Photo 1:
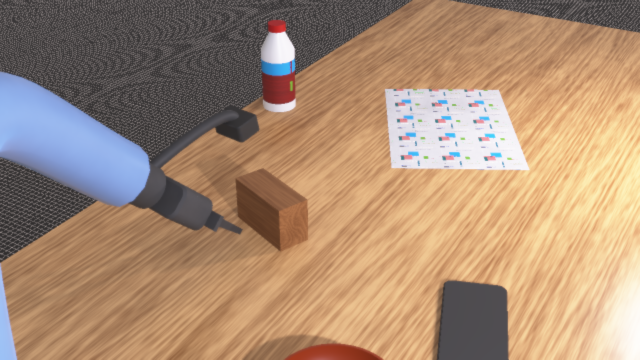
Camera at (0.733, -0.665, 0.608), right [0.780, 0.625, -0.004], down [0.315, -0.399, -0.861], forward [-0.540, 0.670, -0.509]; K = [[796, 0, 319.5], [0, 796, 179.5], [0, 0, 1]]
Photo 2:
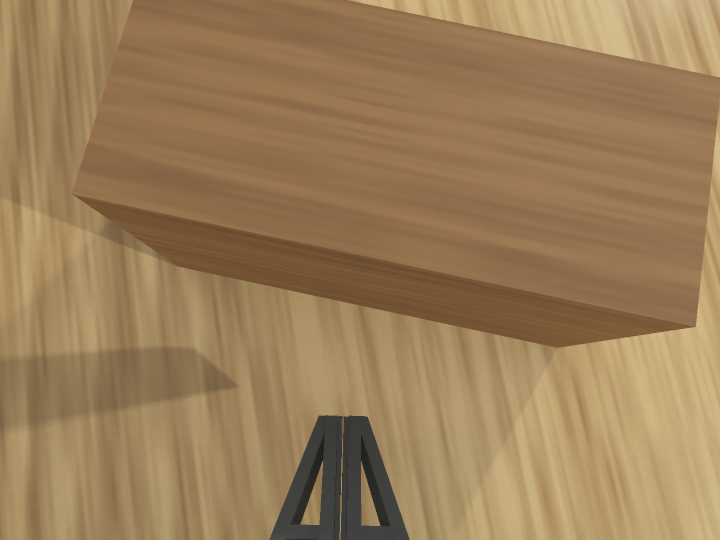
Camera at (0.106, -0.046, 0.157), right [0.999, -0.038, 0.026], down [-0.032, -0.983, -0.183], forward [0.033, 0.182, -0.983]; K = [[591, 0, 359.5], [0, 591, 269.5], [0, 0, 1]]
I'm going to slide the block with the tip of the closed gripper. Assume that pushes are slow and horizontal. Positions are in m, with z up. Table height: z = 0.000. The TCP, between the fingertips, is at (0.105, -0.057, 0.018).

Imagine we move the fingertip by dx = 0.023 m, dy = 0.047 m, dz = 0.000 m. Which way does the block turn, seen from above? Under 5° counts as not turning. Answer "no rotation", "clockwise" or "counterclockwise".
counterclockwise
